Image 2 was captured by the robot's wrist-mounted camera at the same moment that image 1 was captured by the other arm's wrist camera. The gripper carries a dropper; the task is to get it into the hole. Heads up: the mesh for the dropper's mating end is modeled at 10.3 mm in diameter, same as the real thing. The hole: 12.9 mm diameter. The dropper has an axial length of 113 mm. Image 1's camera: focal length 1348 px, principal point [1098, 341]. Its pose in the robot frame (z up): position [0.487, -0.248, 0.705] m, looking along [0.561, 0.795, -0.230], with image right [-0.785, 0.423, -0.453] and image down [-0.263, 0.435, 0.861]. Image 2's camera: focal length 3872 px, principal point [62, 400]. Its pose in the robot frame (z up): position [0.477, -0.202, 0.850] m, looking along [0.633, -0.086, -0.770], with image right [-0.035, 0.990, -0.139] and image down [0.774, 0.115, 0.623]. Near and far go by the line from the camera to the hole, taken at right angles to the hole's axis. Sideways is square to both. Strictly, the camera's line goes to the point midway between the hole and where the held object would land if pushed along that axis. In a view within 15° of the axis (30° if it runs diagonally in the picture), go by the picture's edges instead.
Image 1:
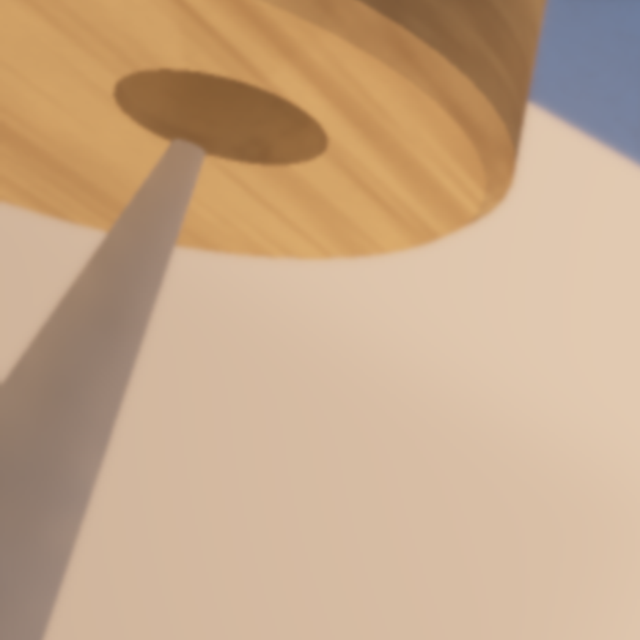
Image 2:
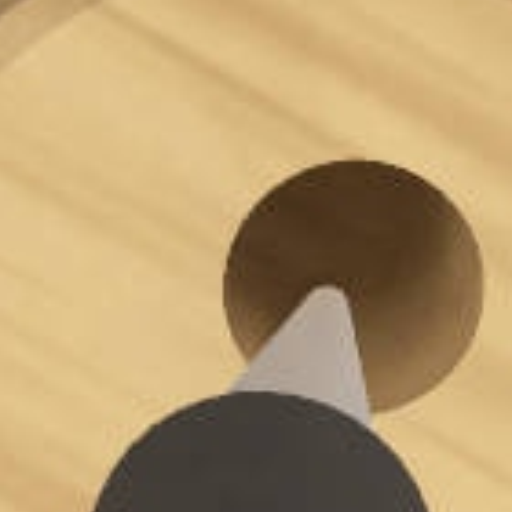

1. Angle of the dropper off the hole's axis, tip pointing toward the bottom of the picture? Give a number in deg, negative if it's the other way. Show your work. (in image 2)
Tip at [326, 306]
30 mm back along its center line: [280, 487]
If it were straight, that would be at [375, 446]
The difference has a component of 43.0 px toward the bottom of the picture
At about 23.74 px/mm, that's 43.0 / 23.74 = 1.8 mm
Its back end leans asin(1.8 / 30) = 3° that way, so its tip points toward the top of the picture
Final answer: -3

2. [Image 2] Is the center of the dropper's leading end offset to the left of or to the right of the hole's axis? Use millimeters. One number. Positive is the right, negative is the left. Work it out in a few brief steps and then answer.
Tip at [326, 306], hole at [353, 288]
Gap along the axis ≈ 2.9 mm
Pushed straight in, it lands at [322, 295]
Its miss has a component of 30.6 px to the left
Scale that way ≈ 20.32 px/mm
Offset = 30.6 / 20.32 = 1.5 mm
Final answer: -1.5

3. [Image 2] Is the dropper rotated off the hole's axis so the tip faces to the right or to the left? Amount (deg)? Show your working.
Tip at [326, 306]
30 mm back along its center line: [280, 487]
If it were straight, that would be at [375, 446]
The difference has a component of 94.6 px to the left
At about 24.39 px/mm, that's 94.6 / 24.39 = 3.9 mm
Its back end leans asin(3.9 / 30) = 7° that way, so its tip points to the right
Final answer: Right, 7°
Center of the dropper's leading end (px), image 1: [188, 148]
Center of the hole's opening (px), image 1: [224, 120]
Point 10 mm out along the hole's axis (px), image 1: [188, 248]
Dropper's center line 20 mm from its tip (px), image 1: [54, 414]
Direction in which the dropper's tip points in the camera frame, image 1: [0.12, -0.89, 0.44]
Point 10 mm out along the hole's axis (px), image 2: [369, 328]
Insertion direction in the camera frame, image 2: [0.00, -0.21, 0.98]
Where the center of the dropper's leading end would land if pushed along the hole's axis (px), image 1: [199, 111]
